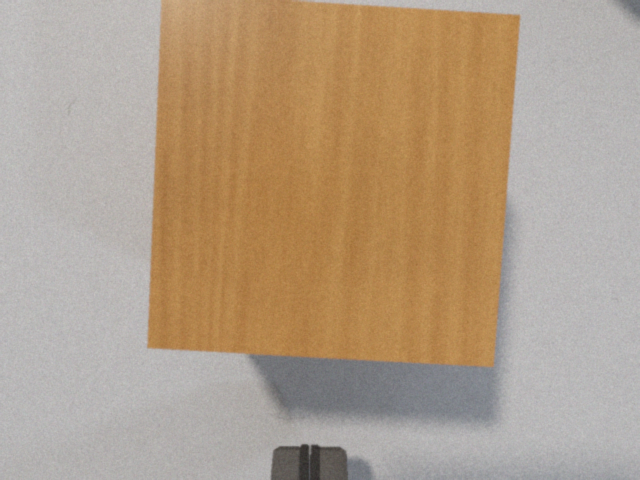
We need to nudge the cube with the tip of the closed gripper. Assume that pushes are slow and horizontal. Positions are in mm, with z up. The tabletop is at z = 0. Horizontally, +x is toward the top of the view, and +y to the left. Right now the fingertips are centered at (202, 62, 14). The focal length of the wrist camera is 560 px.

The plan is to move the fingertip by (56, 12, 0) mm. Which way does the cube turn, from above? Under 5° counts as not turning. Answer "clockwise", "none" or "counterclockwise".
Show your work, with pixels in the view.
The push goes from (309, 457) to (249, 181).
In the view, it goes mostly up.
The center of mass is at (327, 189).
The push's line passes left of the center of mass.
Pushing up, left of the center of mass, turns it clockwise.
Answer: clockwise
